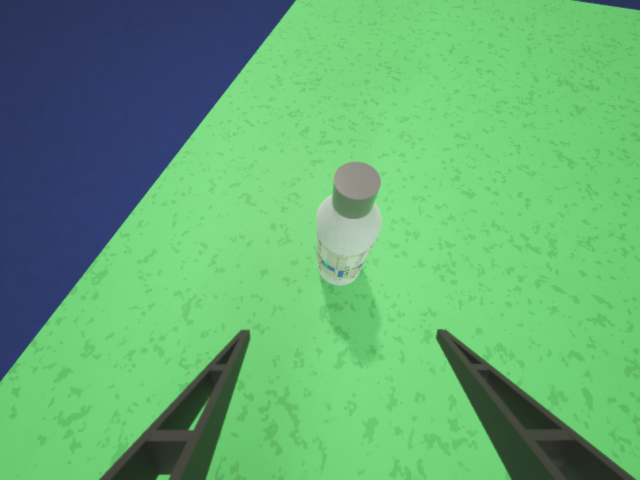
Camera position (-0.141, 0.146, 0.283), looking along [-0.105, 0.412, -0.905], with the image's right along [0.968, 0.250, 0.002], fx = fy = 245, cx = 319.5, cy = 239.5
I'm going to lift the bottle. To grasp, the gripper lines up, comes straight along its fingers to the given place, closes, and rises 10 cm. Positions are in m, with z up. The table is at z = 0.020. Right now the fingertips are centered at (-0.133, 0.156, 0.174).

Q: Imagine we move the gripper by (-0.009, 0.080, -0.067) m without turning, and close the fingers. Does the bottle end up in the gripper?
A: Yes

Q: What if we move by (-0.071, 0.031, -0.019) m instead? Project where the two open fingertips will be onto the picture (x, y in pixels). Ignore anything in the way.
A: (162, 247) and (299, 247)

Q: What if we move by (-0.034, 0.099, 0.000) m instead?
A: (257, 147) and (387, 147)

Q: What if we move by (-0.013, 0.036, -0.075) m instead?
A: (276, 288) and (379, 288)

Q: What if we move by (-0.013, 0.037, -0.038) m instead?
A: (268, 271) and (392, 271)
